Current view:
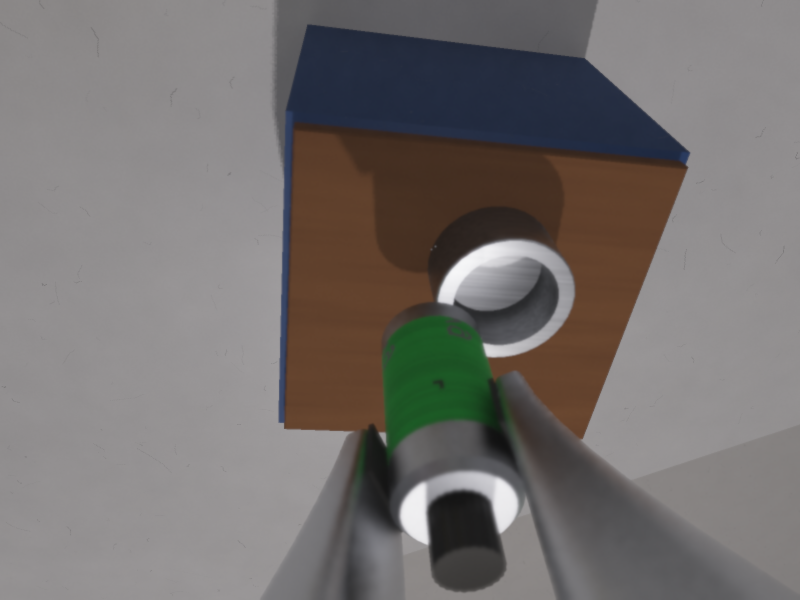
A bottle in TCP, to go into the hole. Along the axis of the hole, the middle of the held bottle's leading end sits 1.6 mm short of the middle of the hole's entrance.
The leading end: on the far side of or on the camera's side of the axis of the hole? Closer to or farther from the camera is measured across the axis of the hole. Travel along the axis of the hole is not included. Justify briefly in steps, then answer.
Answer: Leading end at [430, 338], hole at [506, 302]
Gap along the axis ≈ 1.6 mm
Pushed straight in, it lands at [429, 335]
Its miss has a component of 10.3 px away from the camera
Scale that way ≈ 3.07 px/mm
Offset = 10.3 / 3.07 = 3.4 mm
=> Far side
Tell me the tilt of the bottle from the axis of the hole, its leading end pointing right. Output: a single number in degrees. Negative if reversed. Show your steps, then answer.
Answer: Leading end at [430, 338]
50 mm back along its center line: [456, 492]
If it were straight, that would be at [459, 491]
The difference has a component of 3.9 px left
At about 5.11 px/mm, that's 3.9 / 5.11 = 0.8 mm
Its back end leans asin(0.8 / 50) = 1° that way, so its leading end points right
=> 1
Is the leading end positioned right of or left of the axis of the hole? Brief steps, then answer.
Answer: Leading end at [430, 338], hole at [506, 302]
Gap along the axis ≈ 1.6 mm
Pushed straight in, it lands at [429, 335]
Its miss has a component of 82.7 px left
Scale that way ≈ 3.81 px/mm
Offset = 82.7 / 3.81 = 21.7 mm
=> Left
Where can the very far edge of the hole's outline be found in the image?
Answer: [516, 342]
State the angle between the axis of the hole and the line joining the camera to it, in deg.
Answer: 36 deg
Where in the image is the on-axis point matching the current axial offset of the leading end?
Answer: [507, 305]
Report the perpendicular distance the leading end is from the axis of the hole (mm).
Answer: 22.0 mm
